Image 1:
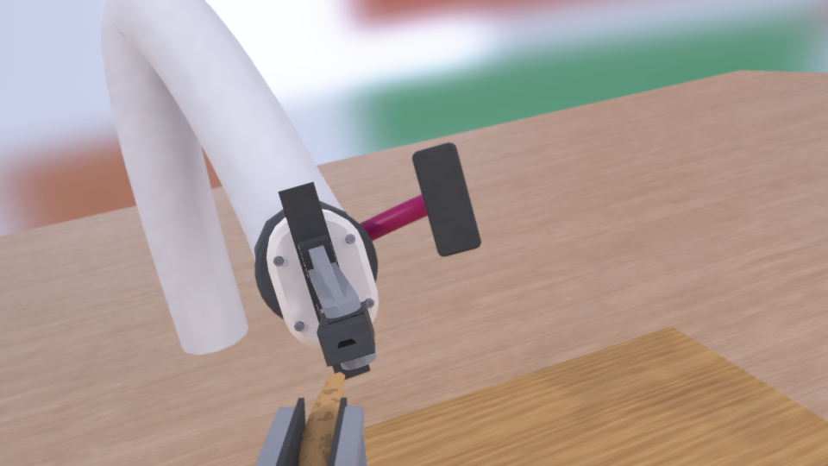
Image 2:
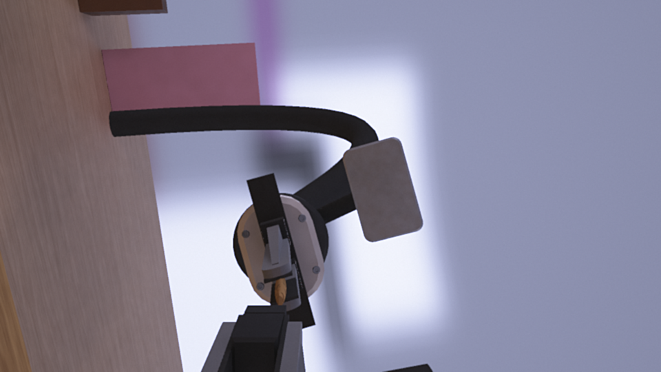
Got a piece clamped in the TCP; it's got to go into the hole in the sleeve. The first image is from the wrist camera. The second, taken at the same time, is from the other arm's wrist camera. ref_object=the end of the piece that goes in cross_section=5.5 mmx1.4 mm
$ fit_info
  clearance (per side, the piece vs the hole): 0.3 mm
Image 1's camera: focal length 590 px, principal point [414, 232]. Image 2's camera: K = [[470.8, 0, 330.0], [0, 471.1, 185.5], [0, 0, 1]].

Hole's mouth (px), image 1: [346, 343]
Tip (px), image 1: [334, 376]
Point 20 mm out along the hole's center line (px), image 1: [343, 365]
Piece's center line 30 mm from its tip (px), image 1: [318, 444]
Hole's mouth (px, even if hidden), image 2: [267, 330]
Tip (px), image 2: [280, 302]
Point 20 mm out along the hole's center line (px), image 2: [275, 306]
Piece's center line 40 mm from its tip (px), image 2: [280, 280]
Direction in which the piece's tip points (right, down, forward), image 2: [0.10, 0.01, -0.99]
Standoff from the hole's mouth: 29 mm
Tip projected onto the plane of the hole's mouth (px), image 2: [270, 335]
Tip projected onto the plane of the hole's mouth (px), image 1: [339, 342]

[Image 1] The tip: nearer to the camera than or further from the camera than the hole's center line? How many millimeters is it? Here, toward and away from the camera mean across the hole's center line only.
0 mm

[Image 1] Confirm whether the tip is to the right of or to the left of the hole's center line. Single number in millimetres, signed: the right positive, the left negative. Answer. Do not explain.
-2

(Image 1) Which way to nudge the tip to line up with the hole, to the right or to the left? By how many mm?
Right, 2 mm

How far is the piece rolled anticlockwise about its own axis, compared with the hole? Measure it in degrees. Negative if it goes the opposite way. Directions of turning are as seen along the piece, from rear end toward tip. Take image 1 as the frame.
4

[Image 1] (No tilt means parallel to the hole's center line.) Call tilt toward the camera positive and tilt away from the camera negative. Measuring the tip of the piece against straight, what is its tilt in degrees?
+8°
